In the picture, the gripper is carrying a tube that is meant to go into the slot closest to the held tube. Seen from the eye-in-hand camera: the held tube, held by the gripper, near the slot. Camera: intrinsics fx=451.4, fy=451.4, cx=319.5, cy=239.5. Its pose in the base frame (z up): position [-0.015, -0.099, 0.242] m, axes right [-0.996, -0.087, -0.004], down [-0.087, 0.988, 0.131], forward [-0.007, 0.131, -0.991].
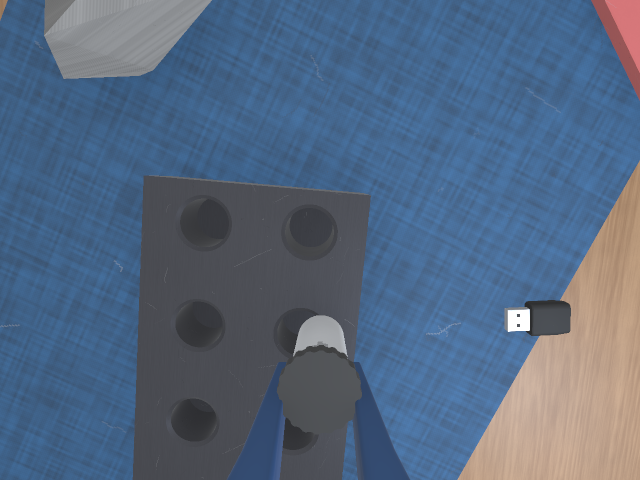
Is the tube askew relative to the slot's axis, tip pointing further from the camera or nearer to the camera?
Further
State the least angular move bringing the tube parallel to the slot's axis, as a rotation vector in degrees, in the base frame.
[-6, -1, 0]
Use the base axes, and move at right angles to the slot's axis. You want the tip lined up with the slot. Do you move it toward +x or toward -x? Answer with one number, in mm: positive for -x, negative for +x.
-9
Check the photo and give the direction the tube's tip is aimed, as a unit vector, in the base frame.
[-0.01, 0.10, -1.00]
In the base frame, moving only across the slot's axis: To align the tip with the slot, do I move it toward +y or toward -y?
+y
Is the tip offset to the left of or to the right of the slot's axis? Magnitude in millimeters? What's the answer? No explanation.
Right, 9 mm
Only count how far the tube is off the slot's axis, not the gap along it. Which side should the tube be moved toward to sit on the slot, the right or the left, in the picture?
left
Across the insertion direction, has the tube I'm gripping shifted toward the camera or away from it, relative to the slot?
It has shifted toward the camera.
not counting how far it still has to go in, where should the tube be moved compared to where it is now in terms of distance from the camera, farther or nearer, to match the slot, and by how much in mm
farther, 1 mm
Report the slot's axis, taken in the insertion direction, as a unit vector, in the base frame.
[0.00, 0.00, -1.00]
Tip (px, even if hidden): (321, 337)
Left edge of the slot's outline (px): (276, 332)
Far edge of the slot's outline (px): (299, 357)
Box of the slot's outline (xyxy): [276, 311, 324, 357]
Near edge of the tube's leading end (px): (322, 317)
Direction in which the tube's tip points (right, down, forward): [0.01, -0.03, 1.00]
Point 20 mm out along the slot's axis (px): (298, 350)
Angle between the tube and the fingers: 18 degrees
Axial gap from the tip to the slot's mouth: 5 mm
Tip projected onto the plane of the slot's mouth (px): (321, 333)
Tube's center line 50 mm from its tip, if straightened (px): (320, 386)
